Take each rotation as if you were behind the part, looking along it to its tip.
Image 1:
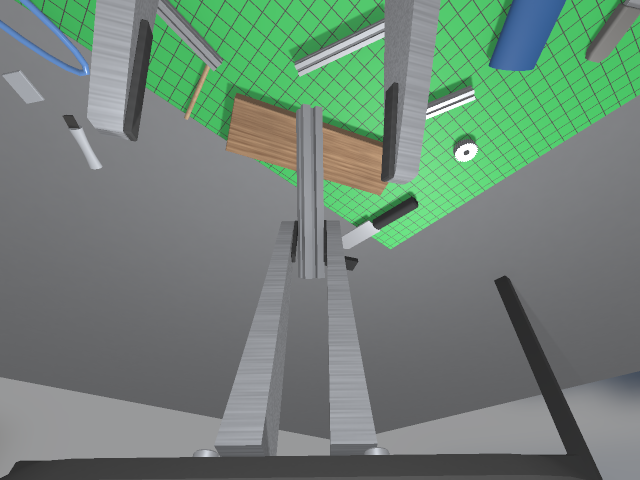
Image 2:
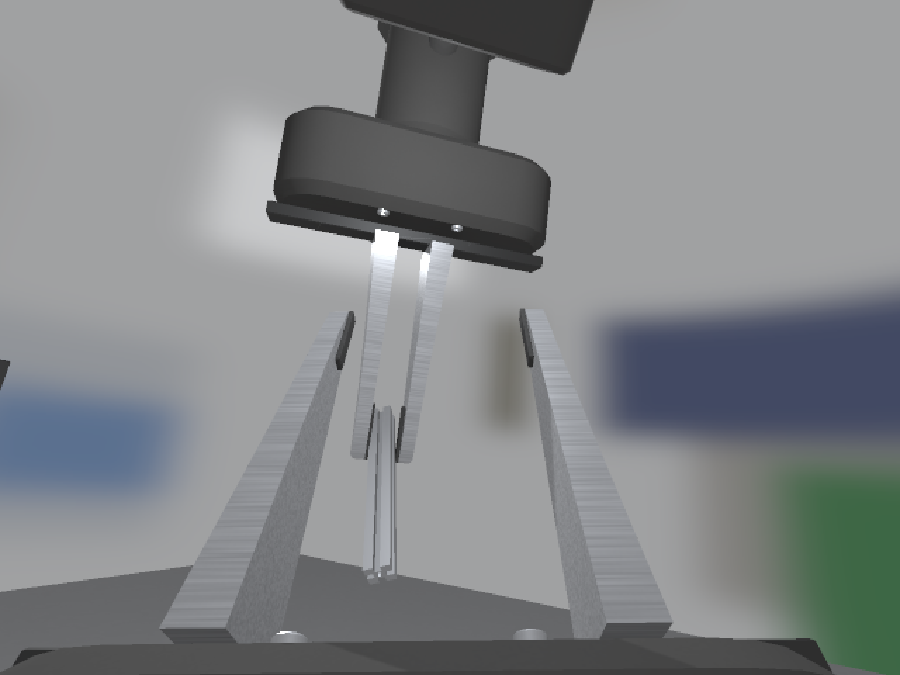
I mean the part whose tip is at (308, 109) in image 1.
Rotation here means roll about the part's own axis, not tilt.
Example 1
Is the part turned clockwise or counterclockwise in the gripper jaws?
Clockwise

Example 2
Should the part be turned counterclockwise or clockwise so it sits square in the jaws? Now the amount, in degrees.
Counterclockwise, 24.7 degrees
